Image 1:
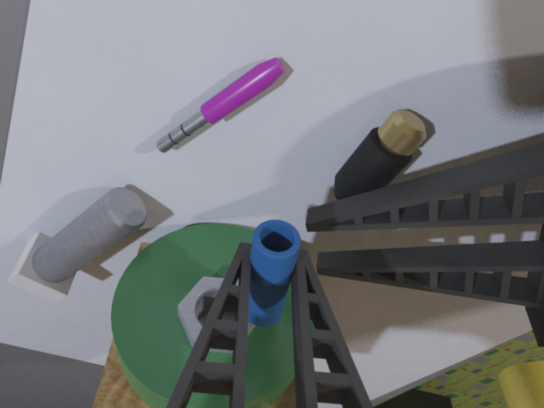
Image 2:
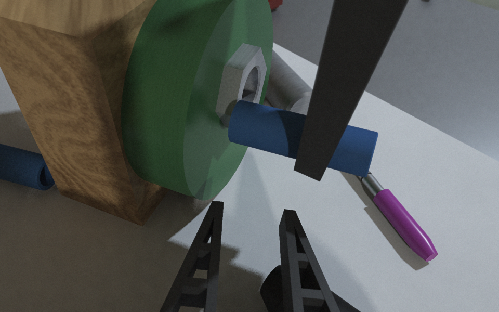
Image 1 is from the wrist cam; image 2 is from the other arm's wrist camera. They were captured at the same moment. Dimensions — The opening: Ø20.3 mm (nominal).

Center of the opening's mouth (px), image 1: x=219, y=309
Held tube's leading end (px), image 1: x=263, y=308
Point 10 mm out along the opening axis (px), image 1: x=220, y=297
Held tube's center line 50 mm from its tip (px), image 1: x=276, y=243
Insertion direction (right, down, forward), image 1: [-0.13, 0.68, 0.72]
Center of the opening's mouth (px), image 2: x=251, y=91
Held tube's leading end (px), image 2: x=236, y=121
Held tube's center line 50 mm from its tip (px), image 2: x=362, y=152
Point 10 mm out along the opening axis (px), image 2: x=273, y=96
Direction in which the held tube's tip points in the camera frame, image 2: [-0.93, -0.25, 0.25]
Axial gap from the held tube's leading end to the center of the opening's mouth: 1.8 mm
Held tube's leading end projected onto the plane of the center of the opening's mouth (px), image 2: x=232, y=119
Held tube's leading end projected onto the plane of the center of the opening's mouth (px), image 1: x=262, y=310

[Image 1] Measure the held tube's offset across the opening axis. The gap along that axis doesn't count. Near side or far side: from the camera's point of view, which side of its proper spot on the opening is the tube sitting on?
Far side

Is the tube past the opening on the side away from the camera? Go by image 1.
Yes

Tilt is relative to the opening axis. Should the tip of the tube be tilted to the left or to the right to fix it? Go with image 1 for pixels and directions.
The tip should be tilted to the left.
